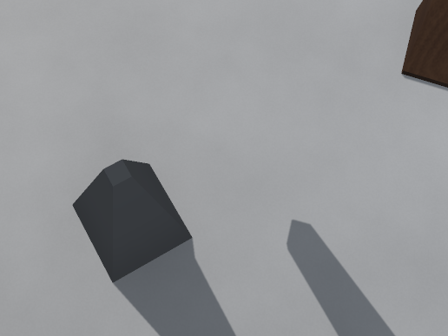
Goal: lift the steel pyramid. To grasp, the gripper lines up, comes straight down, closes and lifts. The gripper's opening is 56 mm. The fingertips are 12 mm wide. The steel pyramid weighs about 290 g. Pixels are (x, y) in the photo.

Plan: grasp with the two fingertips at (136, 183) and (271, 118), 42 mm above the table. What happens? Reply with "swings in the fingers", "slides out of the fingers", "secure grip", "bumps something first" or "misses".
bumps something first
